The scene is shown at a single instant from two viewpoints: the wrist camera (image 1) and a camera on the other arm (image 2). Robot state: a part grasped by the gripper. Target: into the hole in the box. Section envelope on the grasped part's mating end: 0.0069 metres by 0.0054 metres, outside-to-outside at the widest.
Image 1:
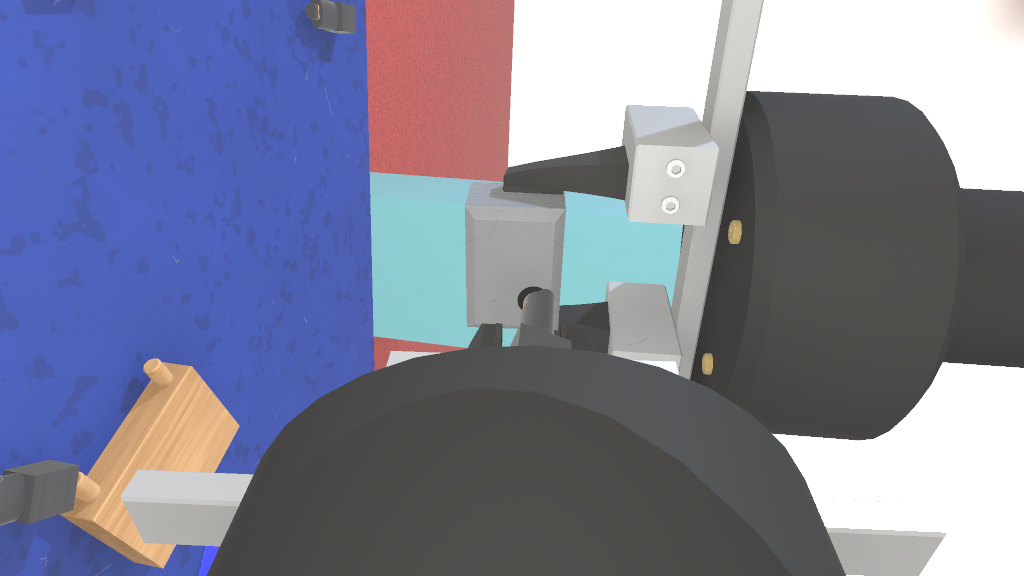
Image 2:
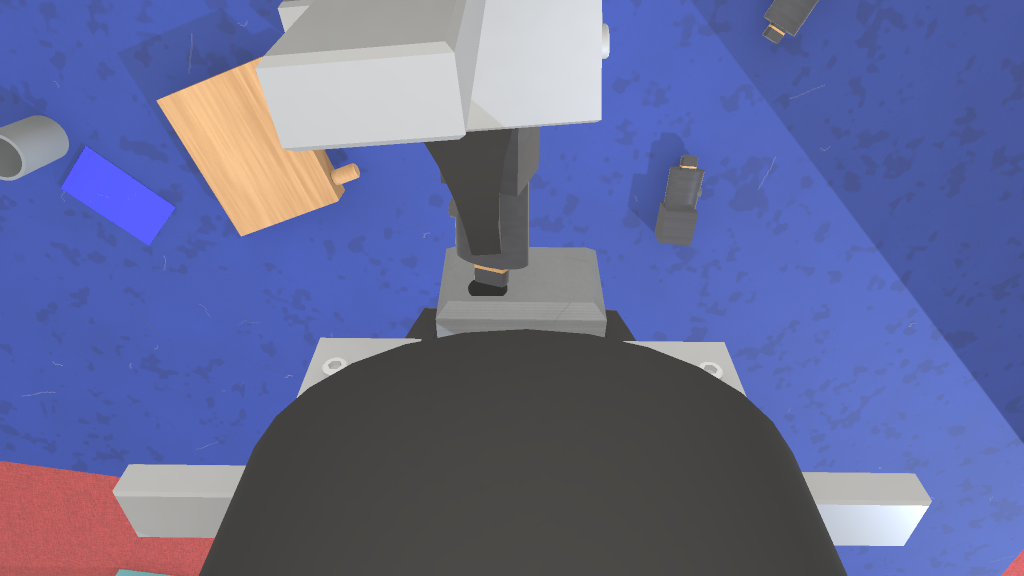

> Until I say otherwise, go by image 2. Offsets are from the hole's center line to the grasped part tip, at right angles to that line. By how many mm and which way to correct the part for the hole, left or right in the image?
0.9 mm left
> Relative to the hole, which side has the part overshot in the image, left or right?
Right
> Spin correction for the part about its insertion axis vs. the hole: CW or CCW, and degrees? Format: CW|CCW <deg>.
CCW 20
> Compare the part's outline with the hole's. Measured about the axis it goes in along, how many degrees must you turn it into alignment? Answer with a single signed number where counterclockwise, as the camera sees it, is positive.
+20 degrees
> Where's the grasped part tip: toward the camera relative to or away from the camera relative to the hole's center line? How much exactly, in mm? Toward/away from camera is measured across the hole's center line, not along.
1.0 mm toward
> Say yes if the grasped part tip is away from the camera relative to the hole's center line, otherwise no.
no
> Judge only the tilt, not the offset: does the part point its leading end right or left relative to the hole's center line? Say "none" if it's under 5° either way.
none
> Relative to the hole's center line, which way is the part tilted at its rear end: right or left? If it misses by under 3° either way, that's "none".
none
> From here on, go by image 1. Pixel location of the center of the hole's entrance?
(533, 300)
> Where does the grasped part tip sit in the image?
(537, 303)
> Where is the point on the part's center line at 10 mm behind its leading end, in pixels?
(536, 326)
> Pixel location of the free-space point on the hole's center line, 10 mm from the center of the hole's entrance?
(533, 322)
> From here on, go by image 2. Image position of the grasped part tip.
(492, 279)
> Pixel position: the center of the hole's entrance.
(487, 288)
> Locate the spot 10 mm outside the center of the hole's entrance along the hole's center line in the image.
(486, 246)
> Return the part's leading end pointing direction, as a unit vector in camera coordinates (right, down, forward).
[-0.01, 0.80, 0.60]
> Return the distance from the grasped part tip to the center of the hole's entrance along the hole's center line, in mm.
3.0
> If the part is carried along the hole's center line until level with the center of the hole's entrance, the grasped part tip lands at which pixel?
(492, 291)
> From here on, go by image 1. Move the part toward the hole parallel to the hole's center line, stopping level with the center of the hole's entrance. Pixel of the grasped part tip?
(537, 297)
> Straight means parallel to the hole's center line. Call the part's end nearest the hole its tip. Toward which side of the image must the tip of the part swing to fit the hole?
Left
